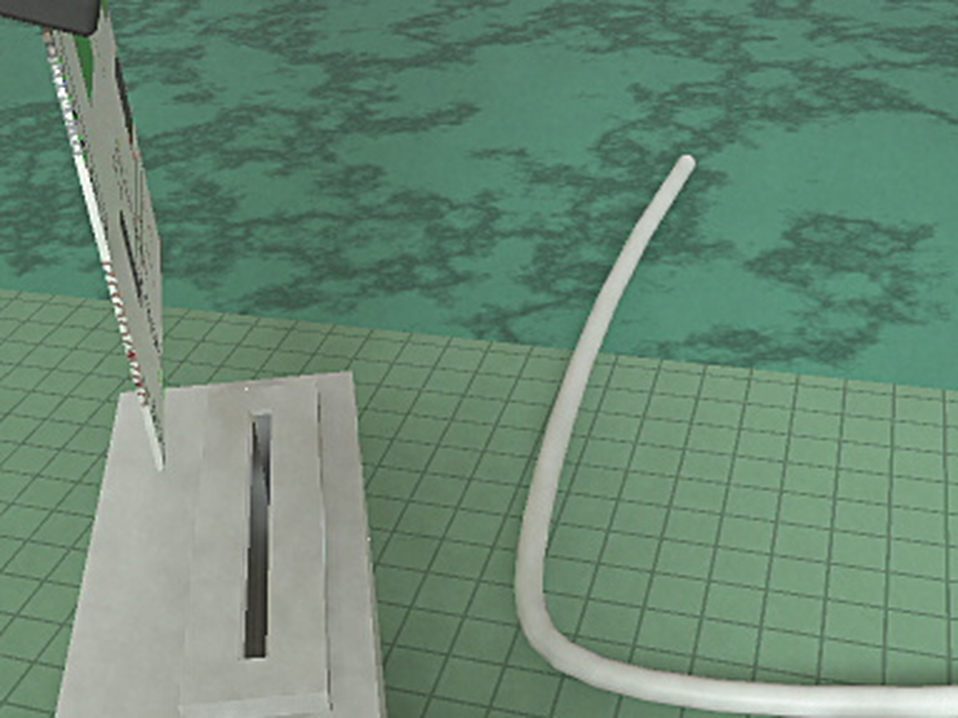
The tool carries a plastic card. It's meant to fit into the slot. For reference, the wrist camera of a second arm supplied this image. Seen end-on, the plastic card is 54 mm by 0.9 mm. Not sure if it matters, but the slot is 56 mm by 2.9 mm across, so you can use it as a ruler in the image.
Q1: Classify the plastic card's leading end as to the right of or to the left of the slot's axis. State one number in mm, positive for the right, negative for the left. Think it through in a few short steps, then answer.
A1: Bottom at (159, 345), slot at (258, 518)
Gap along the axis ≈ 23.1 mm
Pushed straight in, it lands at (189, 482)
Its miss has a component of 60.5 px to the left
Scale that way ≈ 6.93 px/mm
Offset = 60.5 / 6.93 = 8.7 mm
Final answer: -8.7
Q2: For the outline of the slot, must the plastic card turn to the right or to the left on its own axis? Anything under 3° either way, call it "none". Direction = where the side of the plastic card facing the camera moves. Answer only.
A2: left
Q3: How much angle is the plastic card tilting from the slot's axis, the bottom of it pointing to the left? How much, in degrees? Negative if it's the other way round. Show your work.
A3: Bottom at (159, 345)
30 mm back along its center line: (108, 132)
If it were straight, that would be at (110, 123)
The difference has a component of 3.3 px to the left
At about 8.54 px/mm, that's 3.3 / 8.54 = 0.4 mm
Its back end leans asin(0.4 / 30) = 1° that way, so its bottom points to the right
Final answer: -1
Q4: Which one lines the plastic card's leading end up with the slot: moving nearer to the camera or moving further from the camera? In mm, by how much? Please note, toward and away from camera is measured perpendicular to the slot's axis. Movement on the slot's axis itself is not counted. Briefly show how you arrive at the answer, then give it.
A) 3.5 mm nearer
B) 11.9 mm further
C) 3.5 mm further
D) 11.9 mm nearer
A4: Bottom at (159, 345), slot at (258, 518)
Gap along the axis ≈ 23.1 mm
Pushed straight in, it lands at (189, 482)
Its miss has a component of 47.8 px further from the camera
Scale that way ≈ 4.03 px/mm
Offset = 47.8 / 4.03 = 11.9 mm
Final answer: D
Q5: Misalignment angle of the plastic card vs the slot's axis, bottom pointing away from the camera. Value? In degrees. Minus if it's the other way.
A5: 5
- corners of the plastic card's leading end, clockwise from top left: (154, 249), (160, 248), (165, 464), (158, 465)
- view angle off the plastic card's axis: 57°
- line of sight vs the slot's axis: 53°
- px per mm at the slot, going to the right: 7.1
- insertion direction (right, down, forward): [0.06, 0.75, 0.65]
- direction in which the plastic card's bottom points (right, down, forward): [0.06, 0.69, 0.72]
